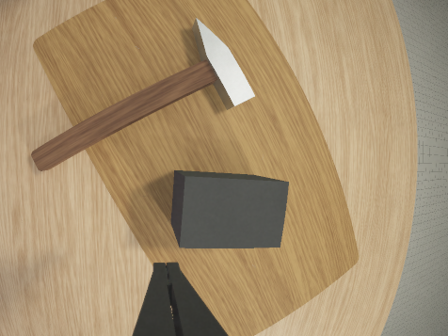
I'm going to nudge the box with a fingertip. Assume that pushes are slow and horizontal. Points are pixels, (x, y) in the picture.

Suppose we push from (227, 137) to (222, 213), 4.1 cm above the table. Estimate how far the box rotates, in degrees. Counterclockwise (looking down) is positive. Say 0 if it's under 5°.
0
